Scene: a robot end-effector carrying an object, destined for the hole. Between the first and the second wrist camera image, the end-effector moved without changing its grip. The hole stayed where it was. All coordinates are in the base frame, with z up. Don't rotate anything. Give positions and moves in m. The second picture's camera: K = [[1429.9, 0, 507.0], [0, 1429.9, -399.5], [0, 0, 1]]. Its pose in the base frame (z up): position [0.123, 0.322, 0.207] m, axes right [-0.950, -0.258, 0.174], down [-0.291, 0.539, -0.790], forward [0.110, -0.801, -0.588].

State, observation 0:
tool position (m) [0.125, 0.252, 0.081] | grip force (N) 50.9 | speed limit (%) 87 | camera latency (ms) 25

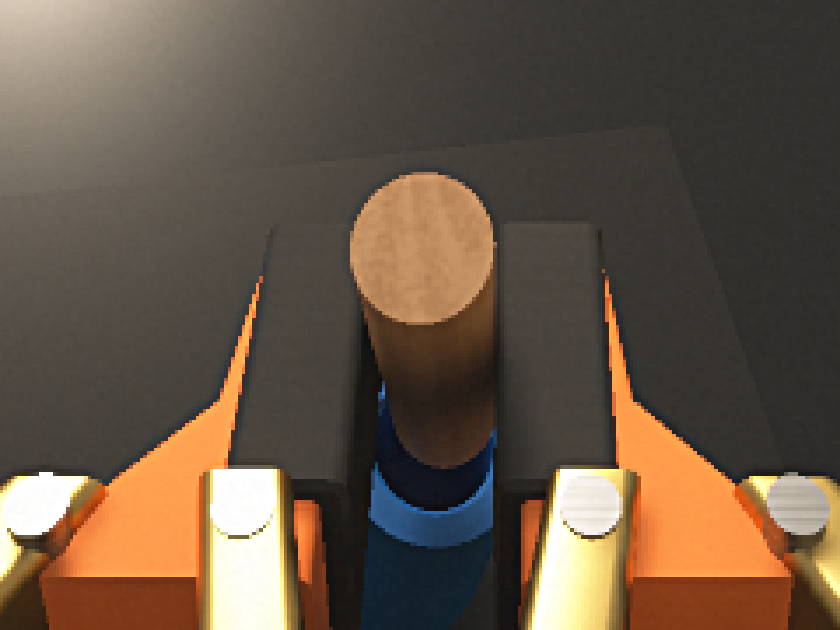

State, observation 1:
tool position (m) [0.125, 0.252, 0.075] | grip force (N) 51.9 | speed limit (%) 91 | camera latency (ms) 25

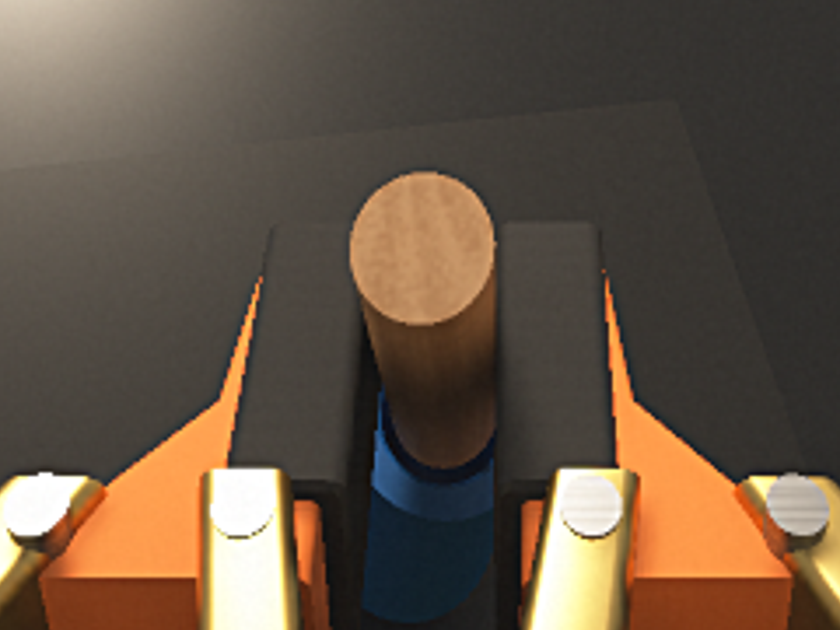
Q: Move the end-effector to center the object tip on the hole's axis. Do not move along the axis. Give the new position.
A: [0.125, 0.252, 0.075]
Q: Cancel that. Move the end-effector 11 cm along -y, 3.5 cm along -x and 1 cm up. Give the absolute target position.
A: [0.090, 0.142, 0.085]
